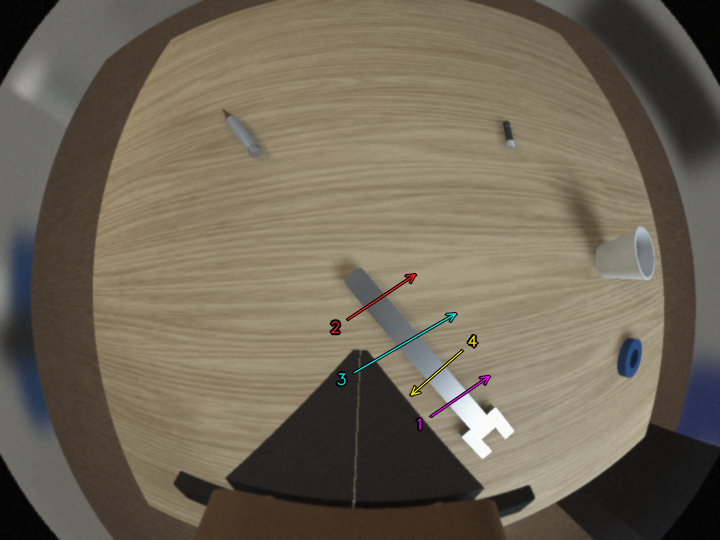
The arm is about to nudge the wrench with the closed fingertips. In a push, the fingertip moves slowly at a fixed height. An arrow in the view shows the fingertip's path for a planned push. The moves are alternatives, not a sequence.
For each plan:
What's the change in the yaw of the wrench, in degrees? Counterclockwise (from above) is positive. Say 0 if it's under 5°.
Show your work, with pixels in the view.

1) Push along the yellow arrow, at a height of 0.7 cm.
Center of mass: [443, 381]
Path: [462, 350] to [411, 394]
Looking along the push, its line passes 1.2 cm right of the center of mass.
Pushing on the right turns it counterclockwise.
Answer: 24

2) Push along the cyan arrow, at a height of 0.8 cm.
Center of mass: [443, 381]
Path: [353, 372] to [455, 313]
Looking along the push, its line passes 5.7 cm left of the center of mass.
Pushing on the left turns it clockwise.
Answer: -28

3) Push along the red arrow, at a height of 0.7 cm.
Center of mass: [443, 381]
Path: [347, 319] to [414, 274]
Looking along the push, its line passes 10.9 cm left of the center of mass.
Pushing on the left turns it clockwise.
Answer: -21
